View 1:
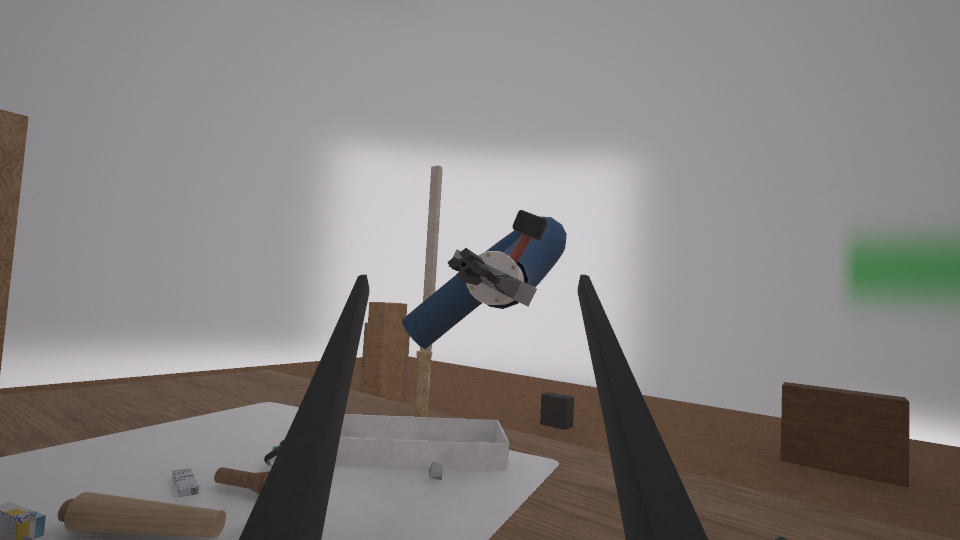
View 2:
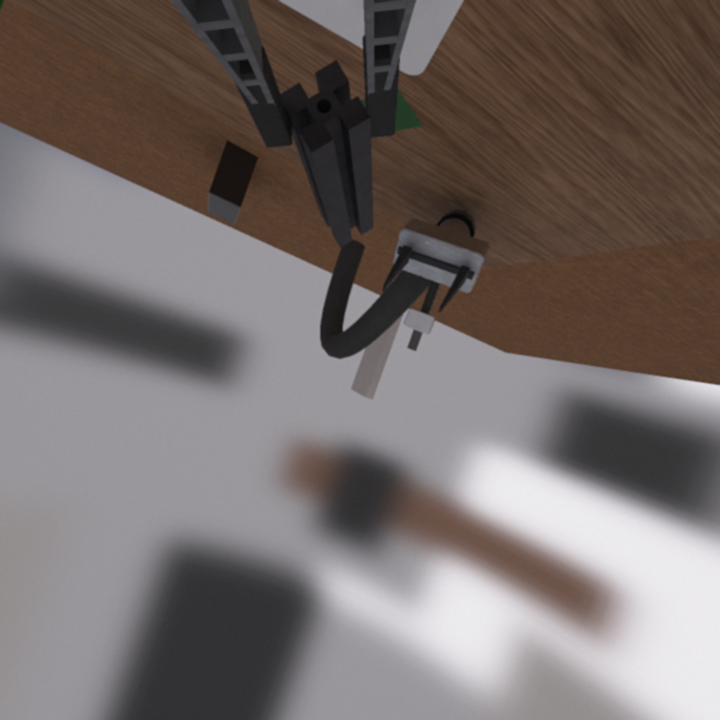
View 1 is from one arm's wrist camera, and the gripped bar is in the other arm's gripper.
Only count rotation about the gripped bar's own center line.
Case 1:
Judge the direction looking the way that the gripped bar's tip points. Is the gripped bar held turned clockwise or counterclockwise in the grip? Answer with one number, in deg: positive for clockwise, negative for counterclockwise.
-26.1
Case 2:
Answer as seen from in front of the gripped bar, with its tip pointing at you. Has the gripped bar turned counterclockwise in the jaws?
No
